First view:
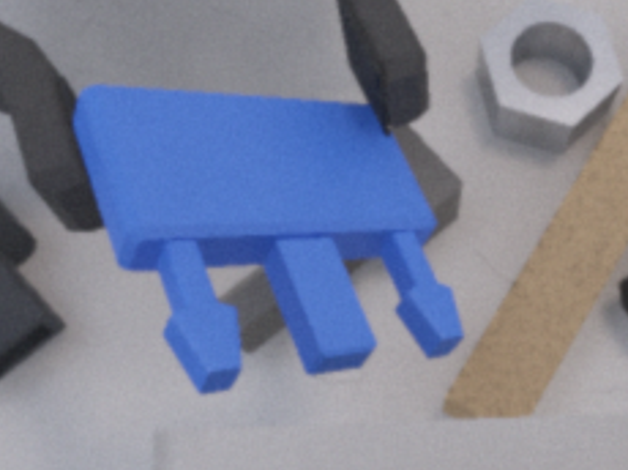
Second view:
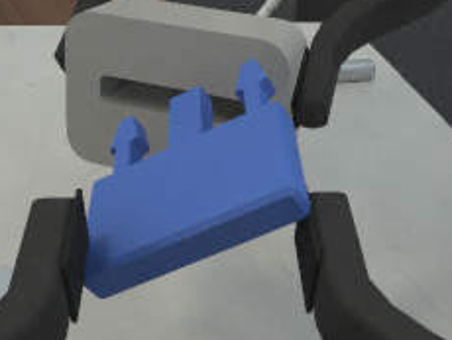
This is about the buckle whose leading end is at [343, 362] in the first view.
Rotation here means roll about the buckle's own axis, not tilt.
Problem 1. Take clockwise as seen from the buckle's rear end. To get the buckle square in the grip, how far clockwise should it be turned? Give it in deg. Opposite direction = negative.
30

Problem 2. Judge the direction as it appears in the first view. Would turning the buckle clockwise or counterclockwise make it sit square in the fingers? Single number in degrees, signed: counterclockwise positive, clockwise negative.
30

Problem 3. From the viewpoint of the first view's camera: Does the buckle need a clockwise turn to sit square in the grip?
no
